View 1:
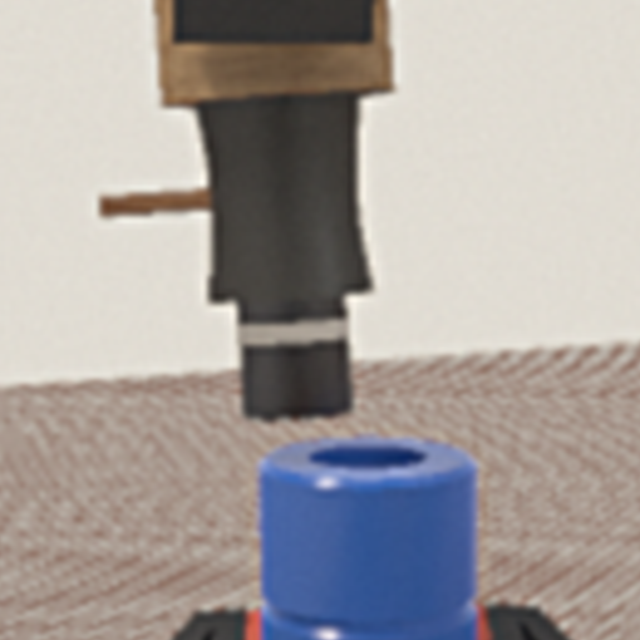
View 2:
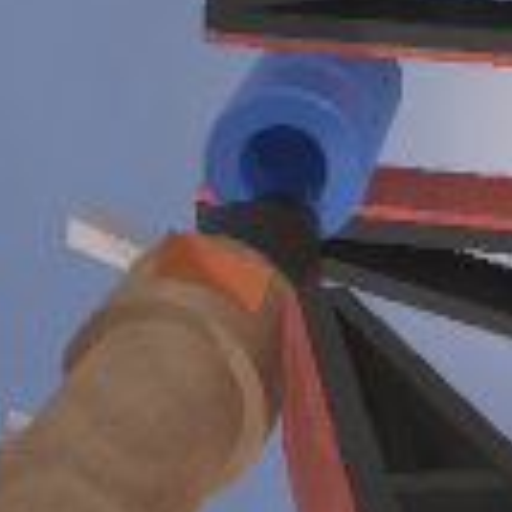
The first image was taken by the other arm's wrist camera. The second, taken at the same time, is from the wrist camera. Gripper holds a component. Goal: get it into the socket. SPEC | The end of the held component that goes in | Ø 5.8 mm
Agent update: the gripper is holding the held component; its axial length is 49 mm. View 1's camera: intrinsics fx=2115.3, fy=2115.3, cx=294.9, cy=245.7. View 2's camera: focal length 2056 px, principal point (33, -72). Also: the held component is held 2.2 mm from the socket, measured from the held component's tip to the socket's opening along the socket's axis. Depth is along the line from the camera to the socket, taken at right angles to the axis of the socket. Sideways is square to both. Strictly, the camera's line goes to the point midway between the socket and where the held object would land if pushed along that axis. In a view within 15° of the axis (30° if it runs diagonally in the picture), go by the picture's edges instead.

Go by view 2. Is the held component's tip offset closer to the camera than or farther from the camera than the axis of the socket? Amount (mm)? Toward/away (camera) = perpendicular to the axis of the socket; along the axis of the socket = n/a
3.1 mm farther
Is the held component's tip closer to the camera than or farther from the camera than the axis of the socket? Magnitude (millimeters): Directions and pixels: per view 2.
3.1 mm farther
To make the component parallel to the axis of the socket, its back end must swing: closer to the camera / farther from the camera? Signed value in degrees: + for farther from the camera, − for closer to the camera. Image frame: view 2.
-5
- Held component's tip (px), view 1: (298, 415)
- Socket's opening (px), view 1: (367, 456)
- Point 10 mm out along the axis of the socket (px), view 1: (366, 263)
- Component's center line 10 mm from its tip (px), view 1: (286, 220)
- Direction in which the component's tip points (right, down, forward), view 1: [0.07, 1.00, 0.01]
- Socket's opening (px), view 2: (283, 168)
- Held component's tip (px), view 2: (281, 229)
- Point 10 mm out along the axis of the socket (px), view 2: (257, 215)
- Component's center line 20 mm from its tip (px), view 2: (192, 355)
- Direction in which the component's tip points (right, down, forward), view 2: [0.37, -0.23, 0.90]
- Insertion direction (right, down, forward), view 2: [0.27, -0.19, 0.94]
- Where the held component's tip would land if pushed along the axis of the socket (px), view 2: (286, 218)
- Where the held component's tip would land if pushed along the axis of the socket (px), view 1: (299, 458)
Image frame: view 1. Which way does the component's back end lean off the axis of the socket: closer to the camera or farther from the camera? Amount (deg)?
5 degrees farther
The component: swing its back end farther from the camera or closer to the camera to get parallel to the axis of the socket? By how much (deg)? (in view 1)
5 degrees closer
